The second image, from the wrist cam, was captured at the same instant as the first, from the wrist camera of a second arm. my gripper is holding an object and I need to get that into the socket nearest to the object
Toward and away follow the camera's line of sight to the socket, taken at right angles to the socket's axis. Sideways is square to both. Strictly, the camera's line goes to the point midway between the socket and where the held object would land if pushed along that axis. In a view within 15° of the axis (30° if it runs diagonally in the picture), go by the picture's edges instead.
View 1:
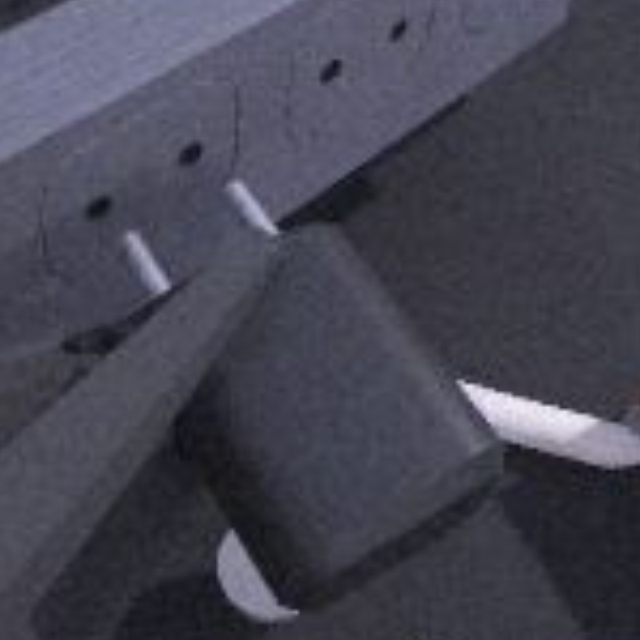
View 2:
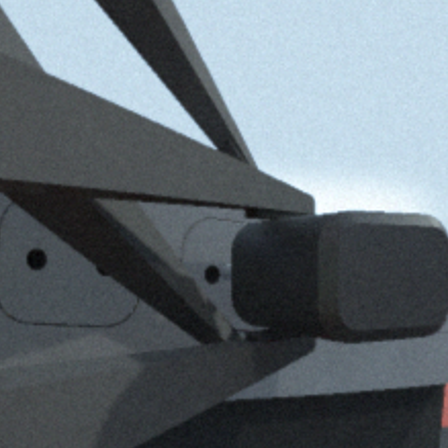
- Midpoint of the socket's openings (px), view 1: (145, 182)
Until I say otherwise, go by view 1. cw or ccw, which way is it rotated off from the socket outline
ccw
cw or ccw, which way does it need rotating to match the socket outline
cw
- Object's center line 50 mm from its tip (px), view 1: (350, 468)
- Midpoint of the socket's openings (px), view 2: (239, 276)
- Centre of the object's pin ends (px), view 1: (178, 214)
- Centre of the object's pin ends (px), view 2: (257, 272)
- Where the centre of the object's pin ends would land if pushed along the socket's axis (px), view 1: (143, 178)
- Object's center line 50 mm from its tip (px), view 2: (359, 275)
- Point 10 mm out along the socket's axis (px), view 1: (182, 220)
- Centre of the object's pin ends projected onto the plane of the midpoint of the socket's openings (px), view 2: (238, 272)
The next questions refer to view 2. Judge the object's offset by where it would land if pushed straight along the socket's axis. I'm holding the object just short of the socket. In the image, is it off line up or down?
up
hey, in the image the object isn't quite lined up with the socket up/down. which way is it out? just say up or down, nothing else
up
